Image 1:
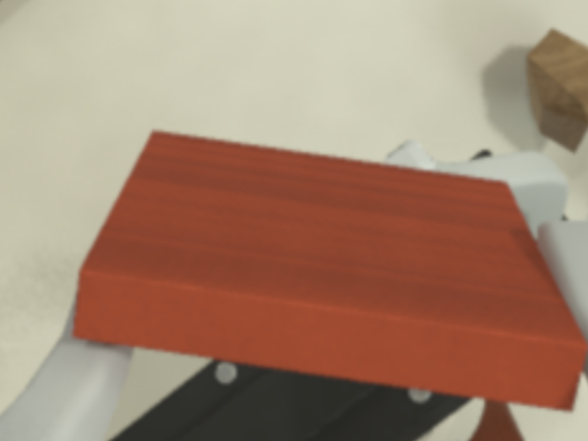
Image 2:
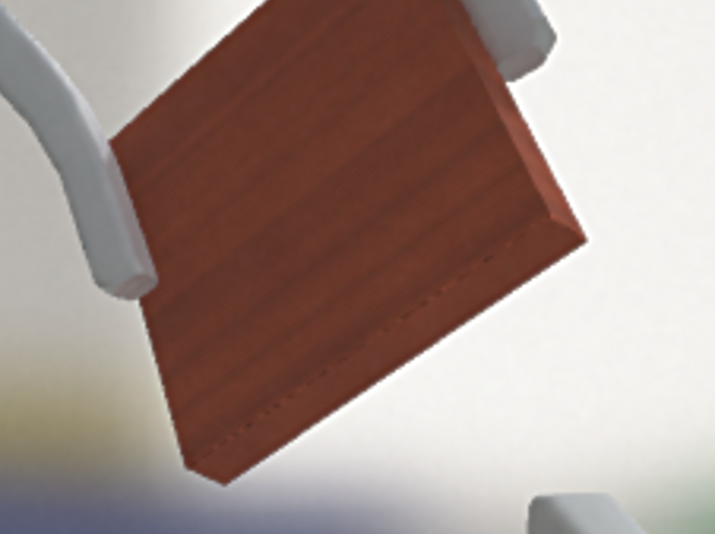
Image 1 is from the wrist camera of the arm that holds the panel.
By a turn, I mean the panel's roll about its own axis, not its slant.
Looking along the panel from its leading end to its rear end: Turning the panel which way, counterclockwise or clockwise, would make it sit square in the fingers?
Clockwise

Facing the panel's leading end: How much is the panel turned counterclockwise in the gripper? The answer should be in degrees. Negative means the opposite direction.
12

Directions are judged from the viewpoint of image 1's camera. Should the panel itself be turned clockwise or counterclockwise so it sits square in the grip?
Counterclockwise

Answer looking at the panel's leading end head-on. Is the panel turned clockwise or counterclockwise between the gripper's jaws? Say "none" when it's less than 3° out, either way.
Counterclockwise
